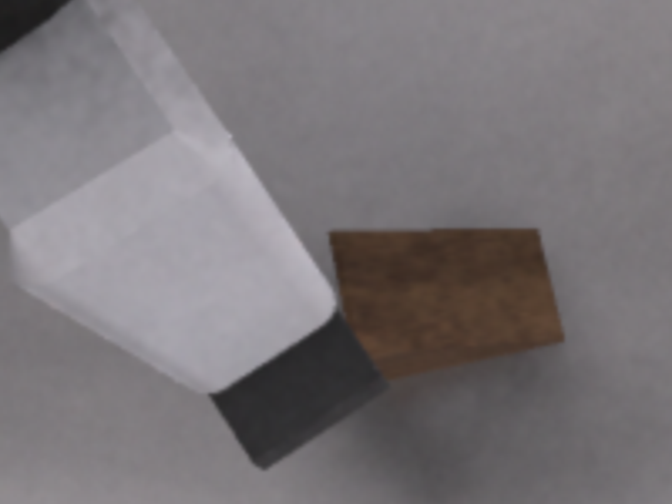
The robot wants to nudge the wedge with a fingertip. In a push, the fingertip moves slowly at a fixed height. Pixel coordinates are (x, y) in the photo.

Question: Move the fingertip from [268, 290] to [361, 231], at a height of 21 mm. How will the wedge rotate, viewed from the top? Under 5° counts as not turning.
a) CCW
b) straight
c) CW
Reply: c
